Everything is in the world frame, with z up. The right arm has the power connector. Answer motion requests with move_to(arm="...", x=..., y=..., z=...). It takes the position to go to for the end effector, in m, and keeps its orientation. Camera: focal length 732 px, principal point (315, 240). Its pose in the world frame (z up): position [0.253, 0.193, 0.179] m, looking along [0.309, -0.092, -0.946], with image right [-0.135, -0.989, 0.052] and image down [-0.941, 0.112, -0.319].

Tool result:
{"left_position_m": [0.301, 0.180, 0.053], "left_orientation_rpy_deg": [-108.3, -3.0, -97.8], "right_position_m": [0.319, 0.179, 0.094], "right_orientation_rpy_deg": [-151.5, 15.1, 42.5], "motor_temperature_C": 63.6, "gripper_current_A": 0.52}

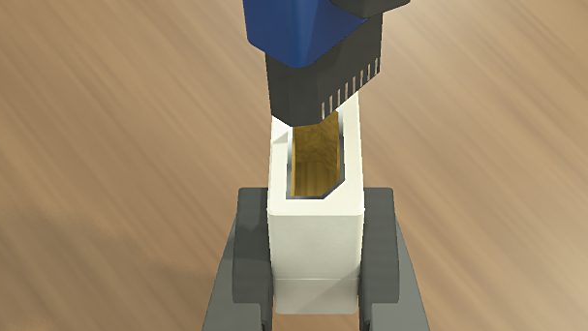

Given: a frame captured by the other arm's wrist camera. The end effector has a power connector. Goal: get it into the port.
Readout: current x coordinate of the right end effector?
0.319 m
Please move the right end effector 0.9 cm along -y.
move_to(arm="right", x=0.319, y=0.170, z=0.094)
